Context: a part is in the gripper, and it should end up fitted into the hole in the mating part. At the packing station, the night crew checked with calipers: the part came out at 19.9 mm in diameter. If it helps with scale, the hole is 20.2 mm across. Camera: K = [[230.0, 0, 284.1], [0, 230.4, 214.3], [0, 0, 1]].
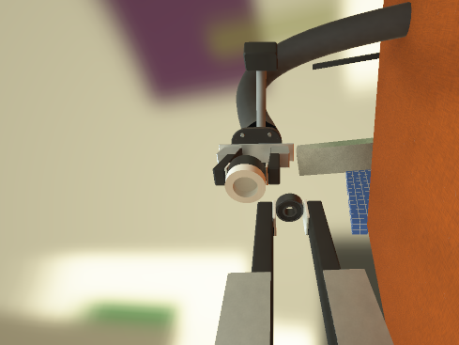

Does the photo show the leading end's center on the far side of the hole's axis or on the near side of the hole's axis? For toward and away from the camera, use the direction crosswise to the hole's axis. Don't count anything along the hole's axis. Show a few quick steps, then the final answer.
Leading end at [289, 204], hole at [245, 187]
Gap along the axis ≈ 25.0 mm
Pushed straight in, it lands at [286, 184]
Its miss has a component of 3.0 px to the near side
Scale that way ≈ 1.01 px/mm
Offset = 3.0 / 1.01 = 3.0 mm
Answer: near side
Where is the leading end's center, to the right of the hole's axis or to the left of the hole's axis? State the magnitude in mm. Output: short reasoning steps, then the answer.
Leading end at [289, 204], hole at [245, 187]
Gap along the axis ≈ 25.0 mm
Pushed straight in, it lands at [286, 184]
Its miss has a component of 41.4 px right
Scale that way ≈ 1.24 px/mm
Offset = 41.4 / 1.24 = 33.4 mm
Answer: 33.4 mm right
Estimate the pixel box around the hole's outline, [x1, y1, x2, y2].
[232, 177, 258, 197]
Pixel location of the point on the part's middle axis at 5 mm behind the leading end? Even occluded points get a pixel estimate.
[289, 208]
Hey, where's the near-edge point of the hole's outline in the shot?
[244, 177]
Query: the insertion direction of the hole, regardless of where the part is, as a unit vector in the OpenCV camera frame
[-0.06, -0.68, 0.73]
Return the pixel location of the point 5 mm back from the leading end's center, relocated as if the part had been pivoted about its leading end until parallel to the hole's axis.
[289, 209]
